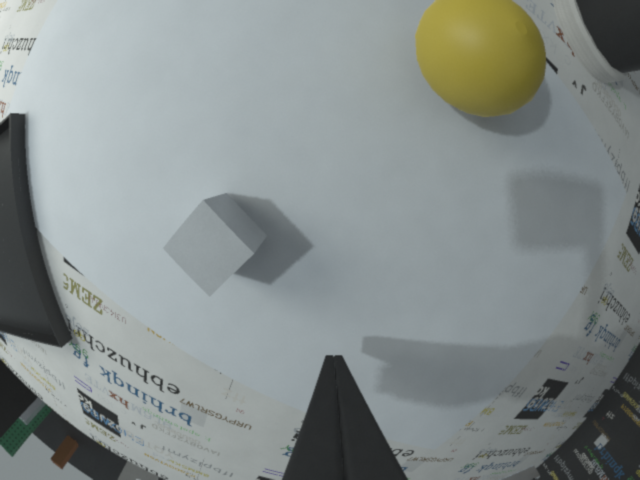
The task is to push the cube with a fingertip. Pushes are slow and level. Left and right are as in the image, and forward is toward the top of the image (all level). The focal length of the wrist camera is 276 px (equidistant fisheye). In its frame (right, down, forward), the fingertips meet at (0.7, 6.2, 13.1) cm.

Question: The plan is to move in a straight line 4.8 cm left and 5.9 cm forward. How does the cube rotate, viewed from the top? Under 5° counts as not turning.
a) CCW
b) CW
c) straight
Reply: a

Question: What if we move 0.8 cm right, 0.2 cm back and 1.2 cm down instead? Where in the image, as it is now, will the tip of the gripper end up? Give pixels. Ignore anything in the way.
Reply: (346, 352)

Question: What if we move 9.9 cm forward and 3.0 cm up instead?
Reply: (344, 150)
